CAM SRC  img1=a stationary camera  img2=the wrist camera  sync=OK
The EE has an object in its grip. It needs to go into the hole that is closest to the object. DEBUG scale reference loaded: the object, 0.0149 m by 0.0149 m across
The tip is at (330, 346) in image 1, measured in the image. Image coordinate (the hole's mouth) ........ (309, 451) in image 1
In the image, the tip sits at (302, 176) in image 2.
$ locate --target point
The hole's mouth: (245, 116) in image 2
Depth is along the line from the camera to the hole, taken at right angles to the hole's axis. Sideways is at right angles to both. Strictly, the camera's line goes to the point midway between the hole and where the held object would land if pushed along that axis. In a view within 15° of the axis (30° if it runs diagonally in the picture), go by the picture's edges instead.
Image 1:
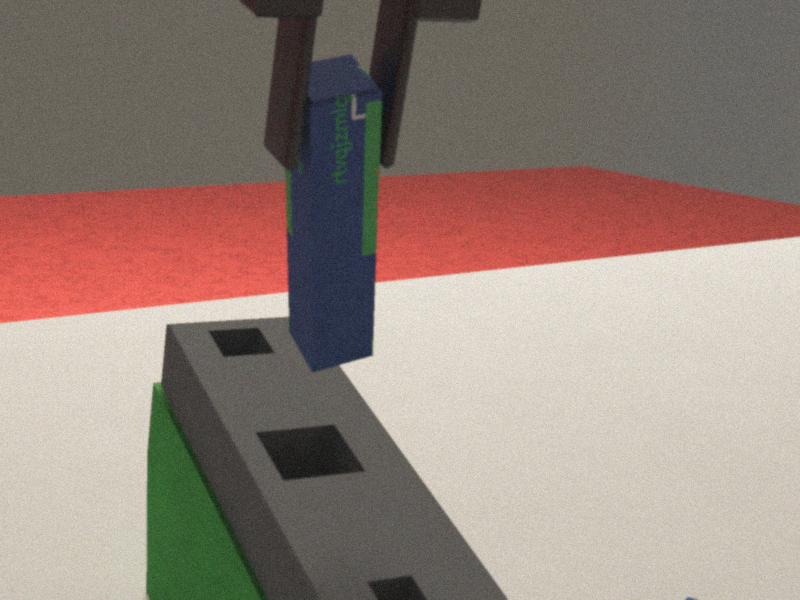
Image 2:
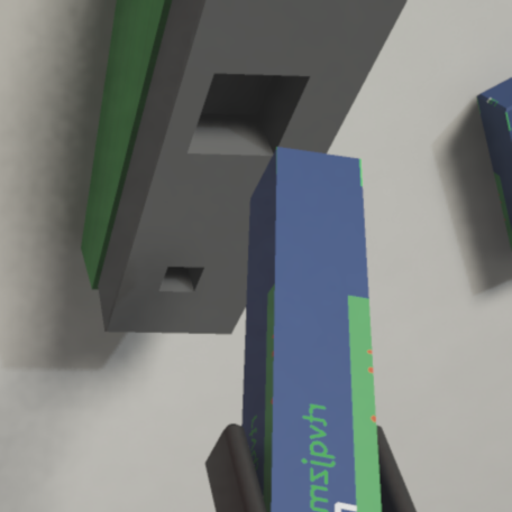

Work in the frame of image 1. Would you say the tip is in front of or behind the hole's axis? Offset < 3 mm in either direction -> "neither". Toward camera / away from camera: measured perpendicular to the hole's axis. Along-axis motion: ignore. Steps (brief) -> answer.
Image 1: tip at (330, 346), hole at (309, 451)
Image 2: tip at (302, 176), hole at (245, 116)
Let g be the gap along the axis, d the offset away from image 1's camera, and s the offset to the right in image 1
s ≈ 1.1 mm
In image 1 it looks 24.6 mm out along the axis: 0.84 g + 0.54 d = 24.6
In image 2 it looks 5.2 mm across the axis (right is positive): 0.87 d + 0.49 s = 5.2
Solving: g = 25.8 mm, d = 5.4 mm
Answer: Behind
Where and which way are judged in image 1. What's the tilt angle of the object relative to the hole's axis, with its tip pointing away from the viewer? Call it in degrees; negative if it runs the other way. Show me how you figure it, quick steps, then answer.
If it were straight, the object would be seen about 62° from end-on
It's seen about 47° from end-on
Its back end leans 62 - 47 = 15° toward the viewer, so its tip points away from the viewer
Answer: 15
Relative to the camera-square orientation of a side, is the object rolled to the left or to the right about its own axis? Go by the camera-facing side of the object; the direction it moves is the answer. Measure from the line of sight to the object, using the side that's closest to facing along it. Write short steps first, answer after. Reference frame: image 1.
Across its tip, its midline runs from (303, 353) to (357, 338)
Square to the camera, that would run from (301, 345) to (359, 346)
So it's rolled about 22° to the right
Answer: Right
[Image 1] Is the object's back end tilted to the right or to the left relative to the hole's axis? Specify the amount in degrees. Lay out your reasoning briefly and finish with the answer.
Tip at (330, 346)
50 mm back along its center line: (331, 168)
If it were straight, that would be at (361, 142)
The difference has a component of 25.2 px to the left
At about 4.76 px/mm, that's 25.2 / 4.76 = 5.3 mm
Its back end leans asin(5.3 / 50) = 6° that way, so its tip points to the right
Answer: 6 degrees left
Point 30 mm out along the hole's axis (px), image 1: (326, 340)
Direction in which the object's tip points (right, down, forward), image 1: [-0.04, 0.75, 0.66]
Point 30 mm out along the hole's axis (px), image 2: (283, 208)
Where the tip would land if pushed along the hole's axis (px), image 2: (267, 99)
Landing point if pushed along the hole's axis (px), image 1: (316, 440)
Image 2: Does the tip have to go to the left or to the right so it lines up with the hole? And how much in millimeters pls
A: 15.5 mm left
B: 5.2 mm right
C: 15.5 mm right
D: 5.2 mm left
D
